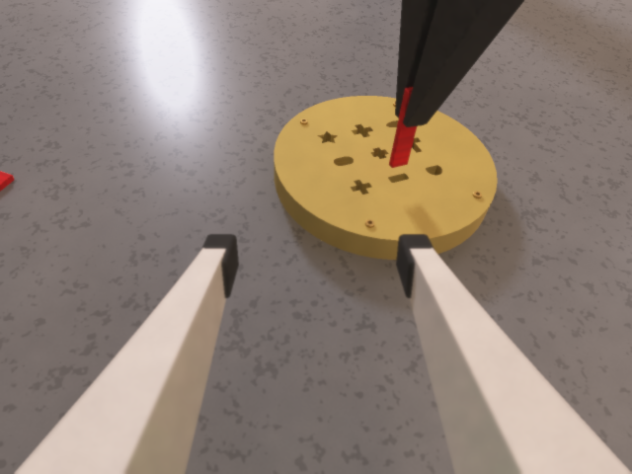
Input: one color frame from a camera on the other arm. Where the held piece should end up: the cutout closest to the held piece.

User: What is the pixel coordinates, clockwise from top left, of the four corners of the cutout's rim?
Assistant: (387, 177), (405, 172), (409, 178), (391, 183)

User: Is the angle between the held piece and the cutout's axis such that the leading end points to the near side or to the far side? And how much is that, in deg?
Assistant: near side, 2°

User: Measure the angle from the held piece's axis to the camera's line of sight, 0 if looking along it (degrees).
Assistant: 54°

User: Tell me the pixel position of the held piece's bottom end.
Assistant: (398, 165)

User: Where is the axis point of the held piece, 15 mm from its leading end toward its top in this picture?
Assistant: (403, 139)

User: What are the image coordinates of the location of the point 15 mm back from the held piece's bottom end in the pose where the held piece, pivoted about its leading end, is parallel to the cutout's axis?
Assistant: (404, 140)

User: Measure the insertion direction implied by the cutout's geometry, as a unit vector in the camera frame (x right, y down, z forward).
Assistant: [-0.06, 0.66, 0.75]

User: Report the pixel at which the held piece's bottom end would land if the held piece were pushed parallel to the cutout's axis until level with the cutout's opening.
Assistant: (394, 179)

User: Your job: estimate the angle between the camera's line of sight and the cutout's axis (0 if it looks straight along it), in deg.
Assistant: 50°

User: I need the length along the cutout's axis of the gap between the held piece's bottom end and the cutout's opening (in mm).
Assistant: 10 mm

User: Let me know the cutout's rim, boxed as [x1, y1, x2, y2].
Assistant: [387, 172, 409, 183]

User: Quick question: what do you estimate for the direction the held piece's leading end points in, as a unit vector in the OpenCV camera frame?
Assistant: [-0.06, 0.69, 0.72]

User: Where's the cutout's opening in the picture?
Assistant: (398, 178)
